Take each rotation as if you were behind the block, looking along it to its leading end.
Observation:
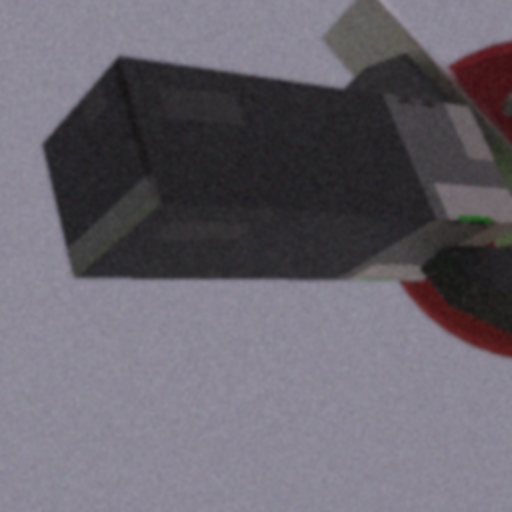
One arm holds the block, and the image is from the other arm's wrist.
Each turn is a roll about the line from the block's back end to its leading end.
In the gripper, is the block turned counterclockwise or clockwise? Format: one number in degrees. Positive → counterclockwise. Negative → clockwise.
12
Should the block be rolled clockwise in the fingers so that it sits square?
Yes
